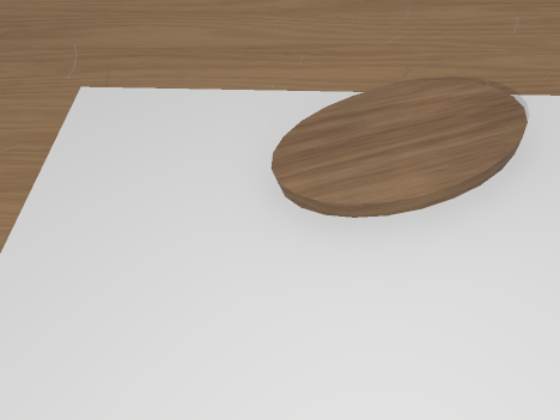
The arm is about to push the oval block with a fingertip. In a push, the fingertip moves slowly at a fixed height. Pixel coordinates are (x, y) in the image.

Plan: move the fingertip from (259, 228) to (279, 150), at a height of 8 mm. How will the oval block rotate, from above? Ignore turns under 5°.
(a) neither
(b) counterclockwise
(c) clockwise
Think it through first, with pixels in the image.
In the image, it goes mostly up.
The center of mass is at (401, 145).
The push's line passes left of the center of mass.
Pushing up, left of the center of mass, turns it clockwise.
Answer: c
